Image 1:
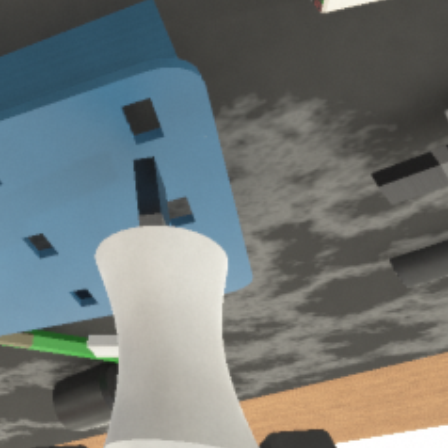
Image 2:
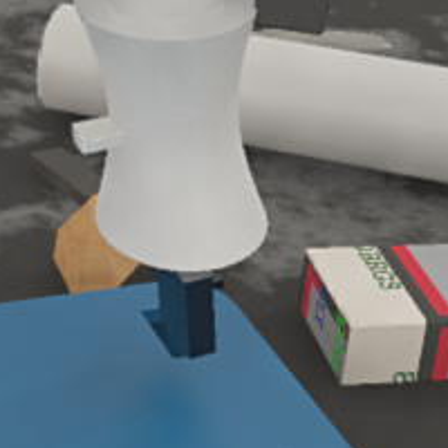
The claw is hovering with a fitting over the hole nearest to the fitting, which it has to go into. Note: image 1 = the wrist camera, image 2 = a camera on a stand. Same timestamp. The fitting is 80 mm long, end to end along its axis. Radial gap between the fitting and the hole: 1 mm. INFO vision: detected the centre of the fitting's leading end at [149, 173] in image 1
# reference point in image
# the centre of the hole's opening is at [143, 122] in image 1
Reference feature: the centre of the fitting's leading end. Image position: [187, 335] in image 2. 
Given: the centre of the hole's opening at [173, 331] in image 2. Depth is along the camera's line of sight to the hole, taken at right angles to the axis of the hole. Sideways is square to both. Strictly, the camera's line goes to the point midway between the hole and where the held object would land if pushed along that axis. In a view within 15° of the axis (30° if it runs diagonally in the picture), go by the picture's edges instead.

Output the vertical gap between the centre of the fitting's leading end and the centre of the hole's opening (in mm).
7 mm
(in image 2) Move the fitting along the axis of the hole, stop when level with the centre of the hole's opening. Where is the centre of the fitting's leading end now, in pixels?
[184, 368]
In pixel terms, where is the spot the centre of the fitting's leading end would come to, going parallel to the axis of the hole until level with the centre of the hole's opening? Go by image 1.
[142, 150]
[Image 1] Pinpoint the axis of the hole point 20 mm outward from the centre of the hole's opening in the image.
[167, 196]
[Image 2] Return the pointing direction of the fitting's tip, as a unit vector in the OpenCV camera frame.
[0.07, 0.89, 0.46]
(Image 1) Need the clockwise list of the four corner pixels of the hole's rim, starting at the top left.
[120, 107], [150, 97], [164, 136], [136, 145]
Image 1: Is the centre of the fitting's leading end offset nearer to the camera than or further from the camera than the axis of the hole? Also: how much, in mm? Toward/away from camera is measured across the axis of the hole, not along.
further, 11 mm
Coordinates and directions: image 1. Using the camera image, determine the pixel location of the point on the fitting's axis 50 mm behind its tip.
[176, 404]
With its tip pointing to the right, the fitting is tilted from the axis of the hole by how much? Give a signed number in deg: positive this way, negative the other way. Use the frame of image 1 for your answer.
8
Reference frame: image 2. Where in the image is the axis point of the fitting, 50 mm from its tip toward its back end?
[168, 53]
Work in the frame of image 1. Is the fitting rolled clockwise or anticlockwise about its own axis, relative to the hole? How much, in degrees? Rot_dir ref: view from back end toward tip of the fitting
clockwise, 1°
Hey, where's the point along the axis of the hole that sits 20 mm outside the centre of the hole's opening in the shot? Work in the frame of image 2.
[183, 230]
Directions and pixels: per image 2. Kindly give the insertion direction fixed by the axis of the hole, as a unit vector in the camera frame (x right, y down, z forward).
[-0.07, 0.90, 0.43]
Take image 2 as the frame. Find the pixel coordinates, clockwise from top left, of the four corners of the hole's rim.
[140, 310], [174, 306], [208, 353], [173, 359]
